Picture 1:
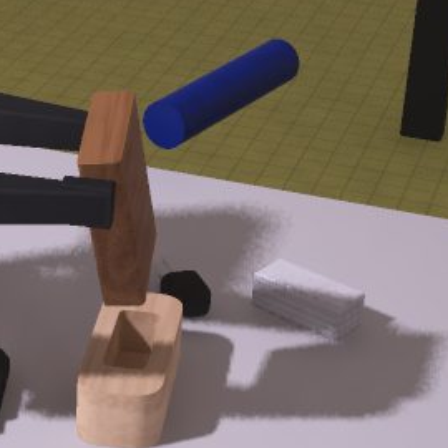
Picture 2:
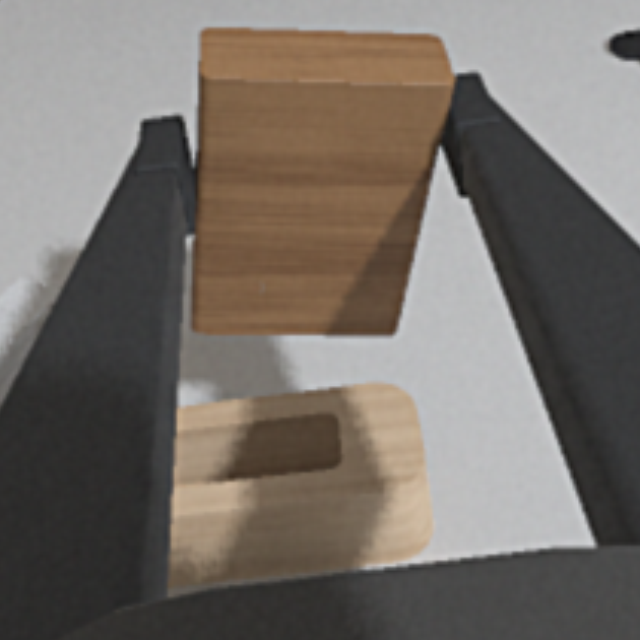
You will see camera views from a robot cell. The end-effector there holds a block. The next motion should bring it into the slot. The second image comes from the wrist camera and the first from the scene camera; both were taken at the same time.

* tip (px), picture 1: (130, 267)
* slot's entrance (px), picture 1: (132, 338)
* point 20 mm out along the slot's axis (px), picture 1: (135, 288)
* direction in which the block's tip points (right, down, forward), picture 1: [0.15, 0.76, 0.63]
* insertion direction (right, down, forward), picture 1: [-0.03, 0.88, 0.47]
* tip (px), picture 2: (293, 307)
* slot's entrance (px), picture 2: (245, 450)
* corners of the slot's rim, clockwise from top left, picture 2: (154, 433), (337, 410), (343, 467), (148, 491)
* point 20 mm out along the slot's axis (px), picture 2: (227, 380)
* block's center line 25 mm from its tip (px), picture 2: (305, 210)
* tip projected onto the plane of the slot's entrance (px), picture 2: (320, 440)
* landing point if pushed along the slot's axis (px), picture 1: (125, 361)
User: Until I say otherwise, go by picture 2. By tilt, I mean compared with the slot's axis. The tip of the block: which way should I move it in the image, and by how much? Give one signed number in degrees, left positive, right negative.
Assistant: -12°
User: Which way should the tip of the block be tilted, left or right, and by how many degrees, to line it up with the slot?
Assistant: Right, 12 degrees
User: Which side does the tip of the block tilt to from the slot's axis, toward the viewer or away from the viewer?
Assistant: away
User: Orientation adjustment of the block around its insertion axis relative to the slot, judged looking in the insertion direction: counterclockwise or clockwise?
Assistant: clockwise
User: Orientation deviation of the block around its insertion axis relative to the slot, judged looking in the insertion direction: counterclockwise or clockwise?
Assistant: counterclockwise
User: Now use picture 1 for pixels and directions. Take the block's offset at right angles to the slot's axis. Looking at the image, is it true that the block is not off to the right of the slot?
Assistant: Yes
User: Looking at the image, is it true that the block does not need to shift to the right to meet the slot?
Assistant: No
